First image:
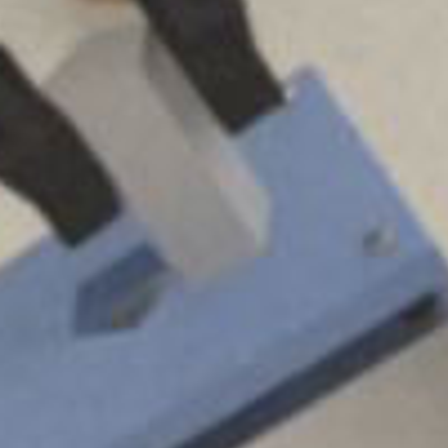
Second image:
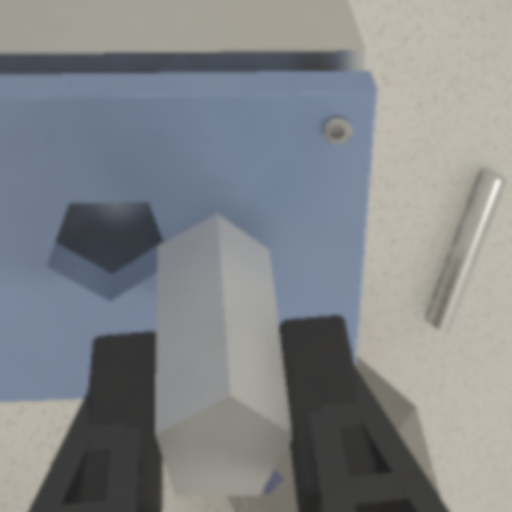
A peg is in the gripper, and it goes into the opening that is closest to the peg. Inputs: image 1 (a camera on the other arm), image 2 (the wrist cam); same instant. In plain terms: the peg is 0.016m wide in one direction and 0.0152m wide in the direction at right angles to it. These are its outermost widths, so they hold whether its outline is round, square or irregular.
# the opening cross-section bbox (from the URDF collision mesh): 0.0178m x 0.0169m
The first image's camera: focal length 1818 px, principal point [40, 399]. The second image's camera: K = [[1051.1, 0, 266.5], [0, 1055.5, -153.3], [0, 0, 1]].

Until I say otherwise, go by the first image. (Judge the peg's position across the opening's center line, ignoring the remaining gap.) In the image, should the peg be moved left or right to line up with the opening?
Left
